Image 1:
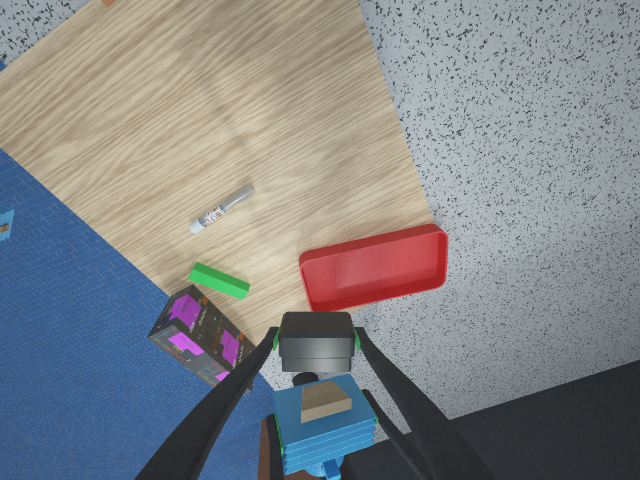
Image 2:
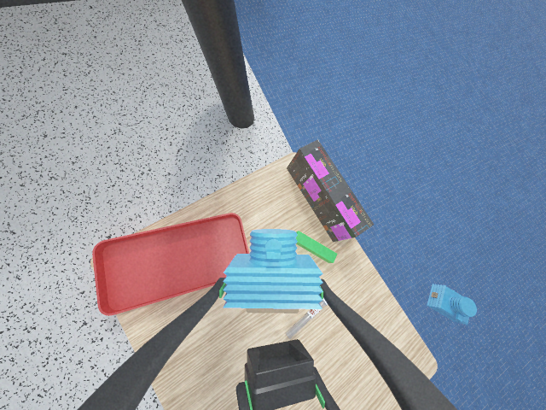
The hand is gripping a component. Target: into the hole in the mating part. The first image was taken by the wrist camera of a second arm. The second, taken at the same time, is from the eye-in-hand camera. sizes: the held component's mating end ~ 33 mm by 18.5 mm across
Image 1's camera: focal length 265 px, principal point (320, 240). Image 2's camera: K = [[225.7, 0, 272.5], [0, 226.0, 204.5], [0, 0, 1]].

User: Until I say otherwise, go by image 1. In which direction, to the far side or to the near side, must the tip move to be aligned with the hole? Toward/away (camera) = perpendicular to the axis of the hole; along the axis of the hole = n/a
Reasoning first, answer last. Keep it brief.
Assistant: Image 1: tip at (322, 393), hole at (316, 358)
Image 2: tip at (272, 306), hole at (279, 354)
Let g be the gap along the axis, d the offset away from image 1's camera, and s the offset to the right in image 1
s ≈ 3.6 mm
In image 1 it looks 20.8 mm out along the axis: 0.8 g - 0.61 d + 0.01 s = 20.8
In image 2 it looks 26.4 mm out along the axis: 0.83 g + 0.52 d - 0.2 s = 26.4
Solving: g = 29.6 mm, d = 4.8 mm
So: Near side
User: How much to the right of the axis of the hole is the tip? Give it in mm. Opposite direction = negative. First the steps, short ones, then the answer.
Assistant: Tip at (322, 393), hole at (316, 358)
Gap along the axis ≈ 29.8 mm
Pushed straight in, it lands at (322, 352)
Its miss has a component of 5.9 px right
Scale that way ≈ 1.64 px/mm
Offset = 5.9 / 1.64 = 3.6 mm
So: 3.6
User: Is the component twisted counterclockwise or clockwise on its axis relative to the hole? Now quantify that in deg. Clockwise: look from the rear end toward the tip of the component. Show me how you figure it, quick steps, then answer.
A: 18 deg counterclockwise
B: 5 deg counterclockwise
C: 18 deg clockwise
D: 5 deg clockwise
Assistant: Across its tip, its midline runs from (298, 399) to (344, 387)
Matched to the hole, that would run from (298, 393) to (346, 393)
So it's rolled about 18° clockwise
So: C
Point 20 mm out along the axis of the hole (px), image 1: (316, 386)
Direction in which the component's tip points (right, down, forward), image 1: [0.01, -0.97, -0.23]
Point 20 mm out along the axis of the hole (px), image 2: (279, 323)
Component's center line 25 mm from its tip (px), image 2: (273, 269)
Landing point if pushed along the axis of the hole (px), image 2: (271, 350)
